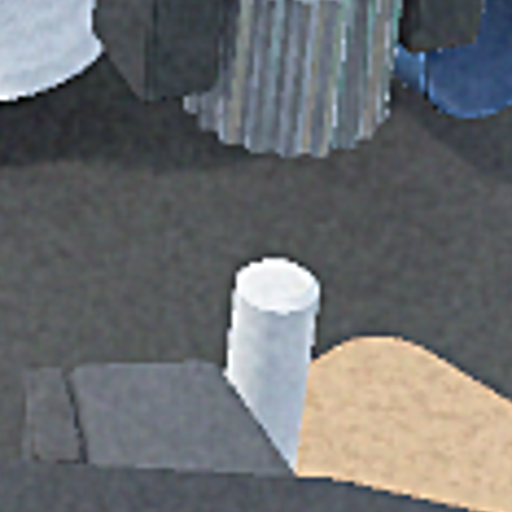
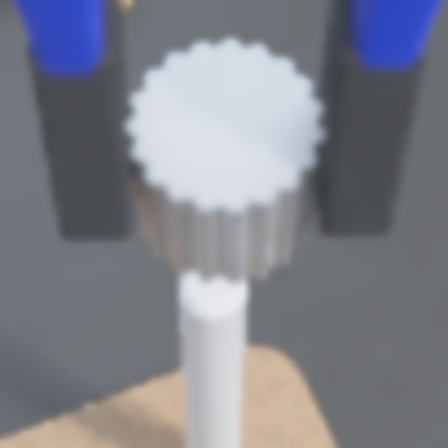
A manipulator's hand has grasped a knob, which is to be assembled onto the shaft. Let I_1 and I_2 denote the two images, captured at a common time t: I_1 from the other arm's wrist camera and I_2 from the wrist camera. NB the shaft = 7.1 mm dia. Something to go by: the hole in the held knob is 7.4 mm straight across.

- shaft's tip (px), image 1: (278, 279)
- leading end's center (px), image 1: (283, 100)
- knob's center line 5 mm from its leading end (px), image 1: (289, 48)
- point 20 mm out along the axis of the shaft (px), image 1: (302, 82)
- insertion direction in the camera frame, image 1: [-0.02, 0.84, 0.54]
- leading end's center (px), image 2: (224, 206)
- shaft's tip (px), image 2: (212, 284)
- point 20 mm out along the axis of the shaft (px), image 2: (212, 189)
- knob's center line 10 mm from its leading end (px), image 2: (225, 150)
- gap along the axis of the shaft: 18 mm
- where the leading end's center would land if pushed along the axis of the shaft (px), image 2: (223, 290)
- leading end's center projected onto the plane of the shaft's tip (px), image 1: (262, 276)
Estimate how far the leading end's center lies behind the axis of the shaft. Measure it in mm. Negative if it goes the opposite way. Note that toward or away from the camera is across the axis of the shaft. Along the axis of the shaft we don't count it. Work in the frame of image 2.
-1
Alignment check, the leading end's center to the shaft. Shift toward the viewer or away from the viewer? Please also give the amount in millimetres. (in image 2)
1 mm away
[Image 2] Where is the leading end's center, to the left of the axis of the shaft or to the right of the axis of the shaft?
right
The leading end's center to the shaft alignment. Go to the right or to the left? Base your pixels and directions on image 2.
left
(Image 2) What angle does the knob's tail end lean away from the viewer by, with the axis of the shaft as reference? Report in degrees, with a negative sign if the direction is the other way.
0
